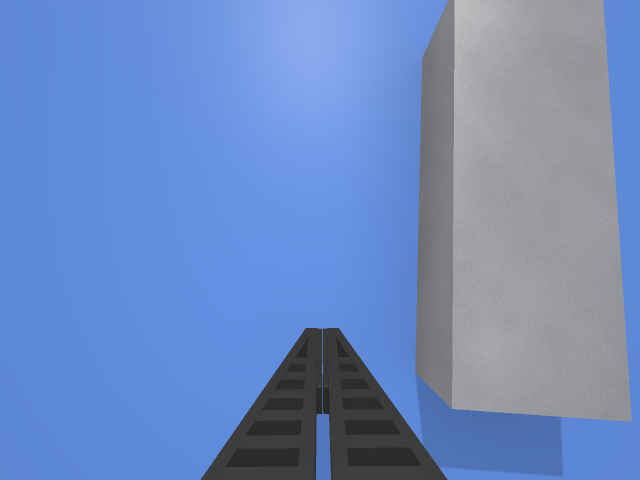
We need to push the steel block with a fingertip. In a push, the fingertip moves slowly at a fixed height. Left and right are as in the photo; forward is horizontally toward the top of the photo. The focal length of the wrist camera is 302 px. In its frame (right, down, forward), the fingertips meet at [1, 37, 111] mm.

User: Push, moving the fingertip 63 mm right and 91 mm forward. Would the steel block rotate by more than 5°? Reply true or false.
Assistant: true
